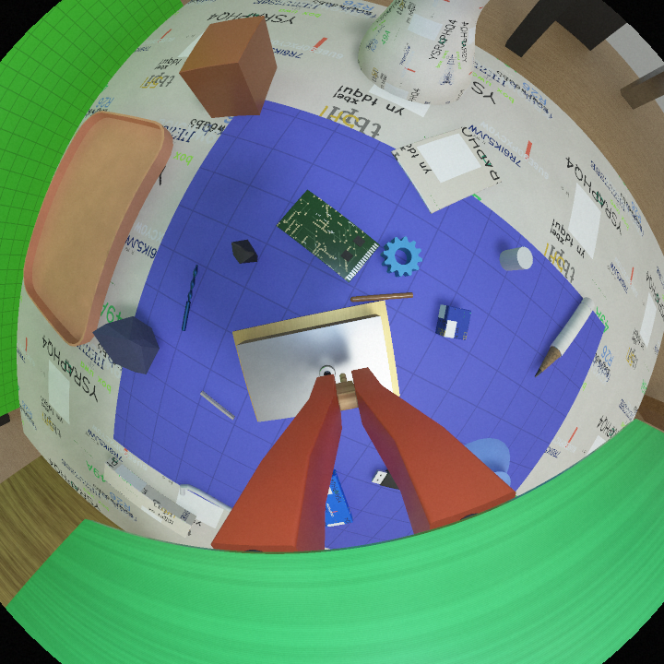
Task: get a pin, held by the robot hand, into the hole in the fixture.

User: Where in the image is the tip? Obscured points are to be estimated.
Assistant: [342, 375]

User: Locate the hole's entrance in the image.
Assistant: [327, 374]

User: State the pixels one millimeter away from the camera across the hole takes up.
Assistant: 1.4

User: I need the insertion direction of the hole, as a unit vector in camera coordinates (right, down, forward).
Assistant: [-0.01, -0.15, 0.99]

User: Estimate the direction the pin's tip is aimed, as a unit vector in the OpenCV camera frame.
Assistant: [-0.02, -0.15, 0.99]

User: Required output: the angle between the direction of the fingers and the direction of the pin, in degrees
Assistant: 1°

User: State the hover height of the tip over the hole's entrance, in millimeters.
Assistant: 9.0 mm

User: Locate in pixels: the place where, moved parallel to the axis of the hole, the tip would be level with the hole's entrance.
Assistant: [342, 371]

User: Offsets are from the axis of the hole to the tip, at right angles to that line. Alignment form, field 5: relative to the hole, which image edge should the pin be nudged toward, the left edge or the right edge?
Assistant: Left edge

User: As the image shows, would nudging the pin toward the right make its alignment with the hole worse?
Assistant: Yes

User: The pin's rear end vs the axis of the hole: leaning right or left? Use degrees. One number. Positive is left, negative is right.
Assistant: -1

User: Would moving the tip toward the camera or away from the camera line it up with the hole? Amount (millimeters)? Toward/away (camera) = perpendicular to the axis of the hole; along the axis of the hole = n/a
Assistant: Away, 1.1 mm

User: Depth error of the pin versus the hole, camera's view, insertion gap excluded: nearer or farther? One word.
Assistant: nearer
